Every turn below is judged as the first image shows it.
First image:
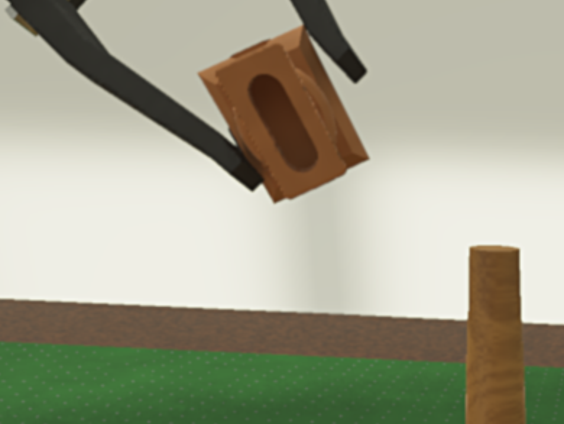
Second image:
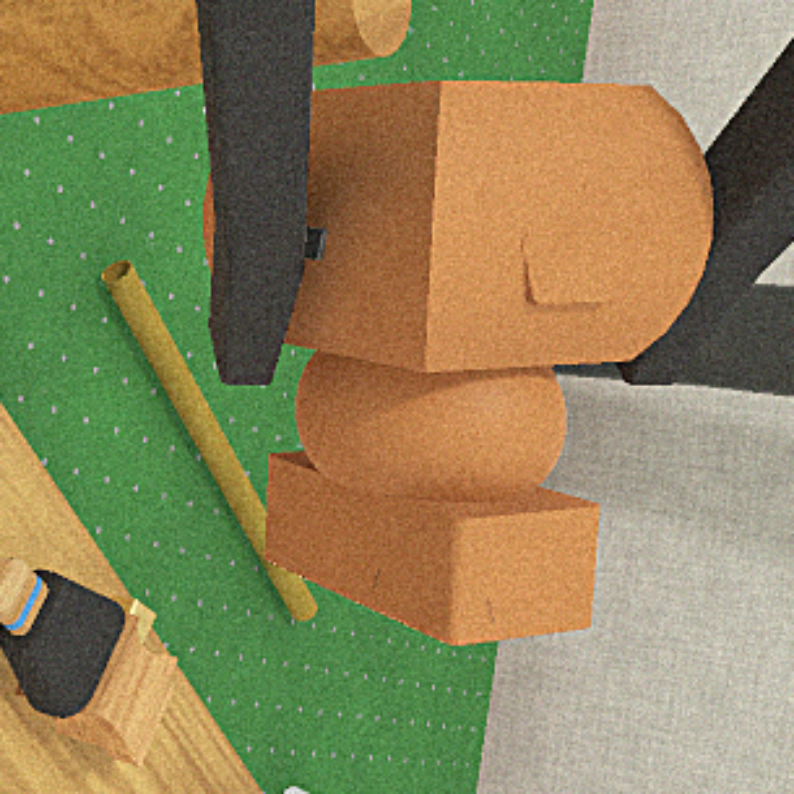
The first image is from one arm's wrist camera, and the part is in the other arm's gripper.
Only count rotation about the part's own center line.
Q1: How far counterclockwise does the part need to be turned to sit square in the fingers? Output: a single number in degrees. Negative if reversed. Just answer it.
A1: 19
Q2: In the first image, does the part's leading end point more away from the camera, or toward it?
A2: Toward
